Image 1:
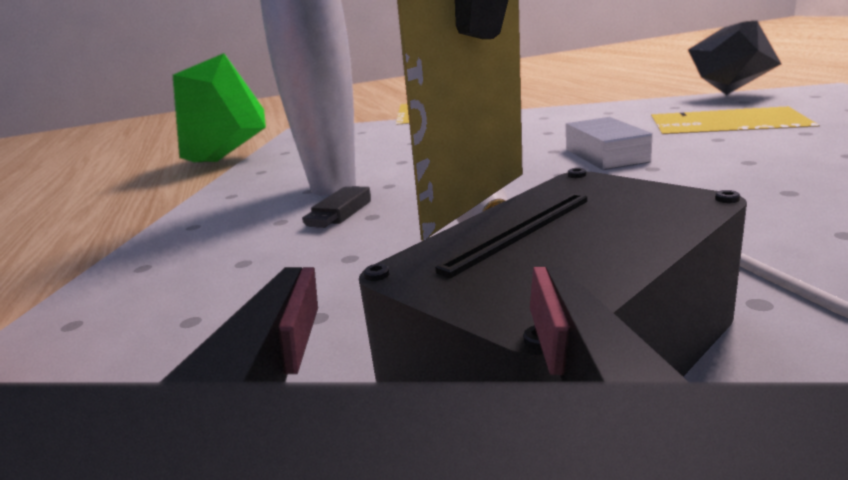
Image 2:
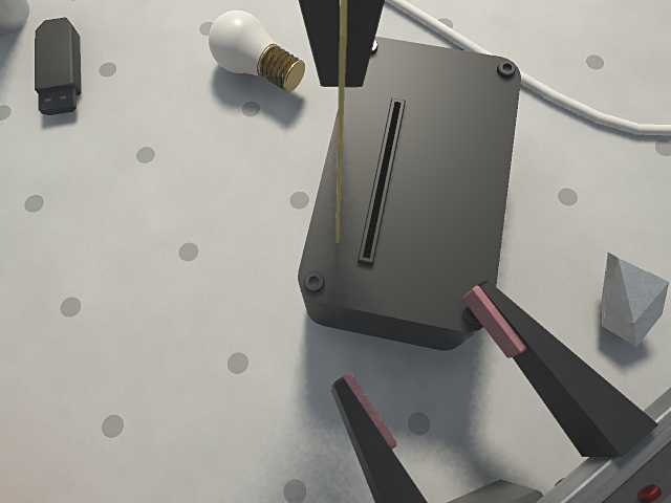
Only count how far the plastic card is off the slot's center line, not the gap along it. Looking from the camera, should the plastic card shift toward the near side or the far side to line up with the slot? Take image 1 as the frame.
Near side

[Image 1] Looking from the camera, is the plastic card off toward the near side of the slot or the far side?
Far side

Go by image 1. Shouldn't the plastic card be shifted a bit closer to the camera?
Yes

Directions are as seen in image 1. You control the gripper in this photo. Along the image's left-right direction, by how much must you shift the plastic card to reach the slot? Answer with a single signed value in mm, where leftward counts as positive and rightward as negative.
-10.6 mm

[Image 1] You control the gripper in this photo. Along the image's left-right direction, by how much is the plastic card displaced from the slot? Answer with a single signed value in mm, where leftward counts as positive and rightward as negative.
+10.6 mm

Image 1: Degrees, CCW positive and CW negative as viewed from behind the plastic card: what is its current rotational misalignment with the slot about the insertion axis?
11°

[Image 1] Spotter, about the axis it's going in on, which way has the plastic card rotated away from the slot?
Counterclockwise

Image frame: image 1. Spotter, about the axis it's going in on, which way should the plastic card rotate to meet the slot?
Clockwise
